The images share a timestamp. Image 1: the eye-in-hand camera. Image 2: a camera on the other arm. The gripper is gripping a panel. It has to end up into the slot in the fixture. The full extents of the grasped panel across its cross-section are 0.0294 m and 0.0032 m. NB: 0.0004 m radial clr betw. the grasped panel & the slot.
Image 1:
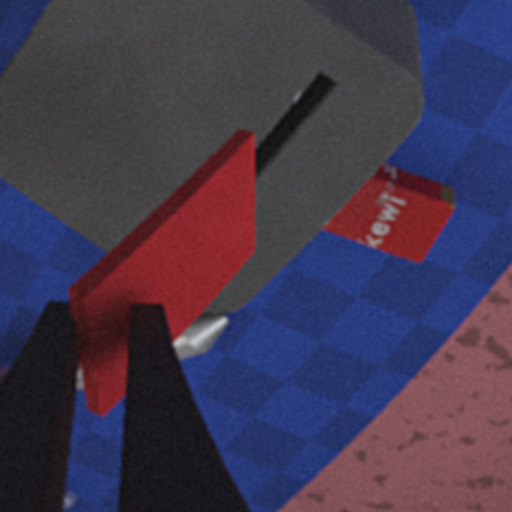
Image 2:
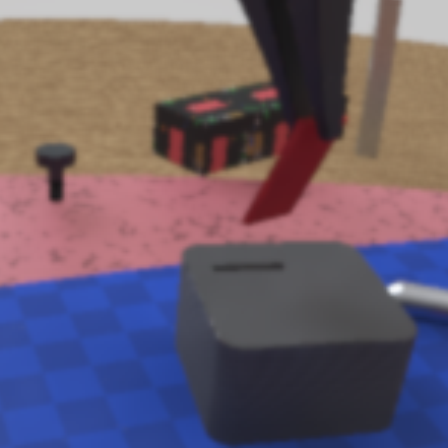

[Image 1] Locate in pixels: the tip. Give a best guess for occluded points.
[247, 192]
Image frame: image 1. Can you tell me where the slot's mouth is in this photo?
[284, 129]
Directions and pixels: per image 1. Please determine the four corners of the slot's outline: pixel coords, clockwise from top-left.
[319, 73], [335, 83], [251, 181], [236, 171]
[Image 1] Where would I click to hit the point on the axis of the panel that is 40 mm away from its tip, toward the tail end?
[122, 322]
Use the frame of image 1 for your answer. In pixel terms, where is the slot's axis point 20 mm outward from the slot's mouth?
[272, 177]
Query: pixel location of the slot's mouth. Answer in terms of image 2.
[249, 266]
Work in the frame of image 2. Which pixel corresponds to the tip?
[266, 218]
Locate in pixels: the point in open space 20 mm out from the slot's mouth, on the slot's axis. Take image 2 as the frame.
[254, 223]
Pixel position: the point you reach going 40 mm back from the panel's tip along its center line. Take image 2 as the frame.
[313, 138]
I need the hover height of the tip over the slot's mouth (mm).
23.5 mm
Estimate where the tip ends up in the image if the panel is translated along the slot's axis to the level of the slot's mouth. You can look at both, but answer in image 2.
[259, 269]
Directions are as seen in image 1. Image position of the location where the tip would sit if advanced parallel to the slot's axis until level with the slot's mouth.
[264, 135]
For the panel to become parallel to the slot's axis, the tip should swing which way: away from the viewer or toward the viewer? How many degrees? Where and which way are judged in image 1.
away, 11°
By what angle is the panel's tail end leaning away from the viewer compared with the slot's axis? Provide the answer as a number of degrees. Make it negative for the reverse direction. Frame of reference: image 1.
11
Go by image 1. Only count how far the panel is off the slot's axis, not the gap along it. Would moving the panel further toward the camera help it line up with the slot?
Yes
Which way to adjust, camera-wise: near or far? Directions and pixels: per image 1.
Near.
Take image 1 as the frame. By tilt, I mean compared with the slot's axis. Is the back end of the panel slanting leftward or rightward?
It slants leftward.
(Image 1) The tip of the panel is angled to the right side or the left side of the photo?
It is angled to the right side.
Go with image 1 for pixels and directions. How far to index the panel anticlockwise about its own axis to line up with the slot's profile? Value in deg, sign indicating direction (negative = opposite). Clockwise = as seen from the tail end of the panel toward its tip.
-33
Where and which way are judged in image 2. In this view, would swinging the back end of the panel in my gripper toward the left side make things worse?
No
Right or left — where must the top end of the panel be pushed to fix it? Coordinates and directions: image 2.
It must be pushed to the left.
